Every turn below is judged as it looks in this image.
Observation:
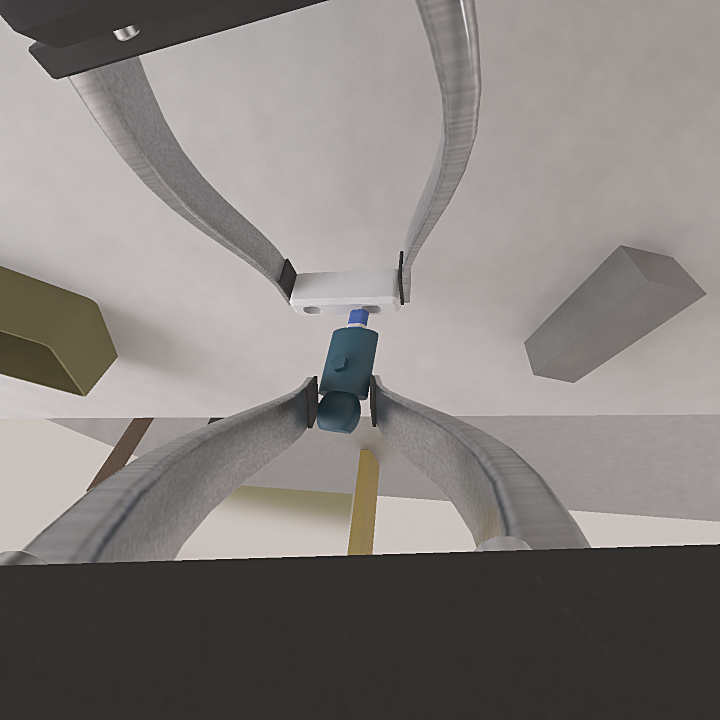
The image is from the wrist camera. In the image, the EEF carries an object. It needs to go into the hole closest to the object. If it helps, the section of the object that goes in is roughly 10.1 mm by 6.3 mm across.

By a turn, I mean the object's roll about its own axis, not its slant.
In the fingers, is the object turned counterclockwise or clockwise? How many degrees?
Counterclockwise, 21°

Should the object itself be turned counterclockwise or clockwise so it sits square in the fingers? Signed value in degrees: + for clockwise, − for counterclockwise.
21
